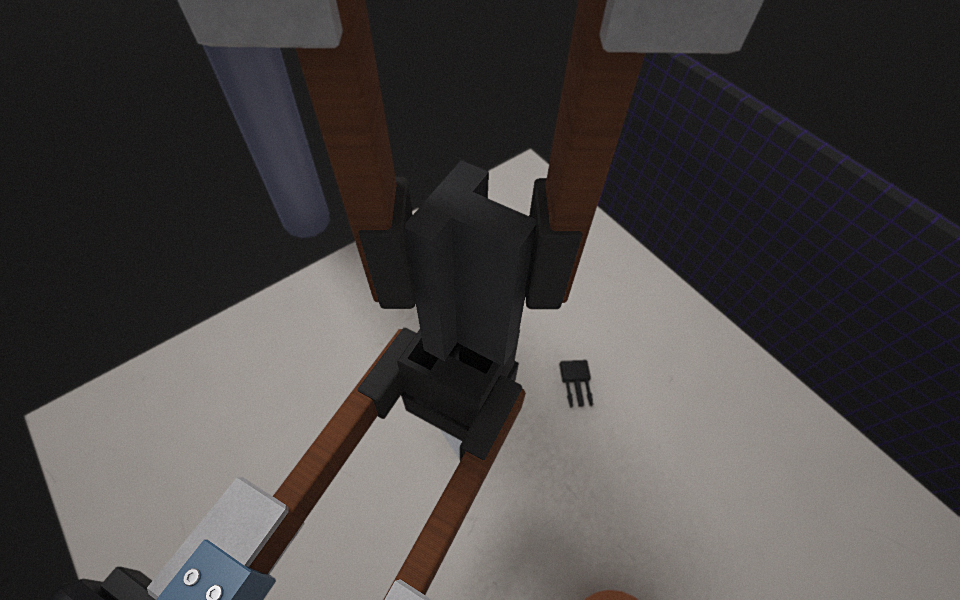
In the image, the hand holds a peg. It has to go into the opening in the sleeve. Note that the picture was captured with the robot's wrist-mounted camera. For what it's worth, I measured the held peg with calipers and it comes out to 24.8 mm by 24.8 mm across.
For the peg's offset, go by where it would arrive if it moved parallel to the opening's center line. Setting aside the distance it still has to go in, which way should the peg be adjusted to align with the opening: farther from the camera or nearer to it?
Farther
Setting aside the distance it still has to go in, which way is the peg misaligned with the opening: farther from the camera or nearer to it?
Nearer
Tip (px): [476, 337]
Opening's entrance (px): [459, 344]
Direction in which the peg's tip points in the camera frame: [-0.02, 0.54, 0.84]
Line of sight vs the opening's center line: 28°
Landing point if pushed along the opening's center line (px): [476, 351]
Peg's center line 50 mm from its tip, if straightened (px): [479, 238]
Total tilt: 0°
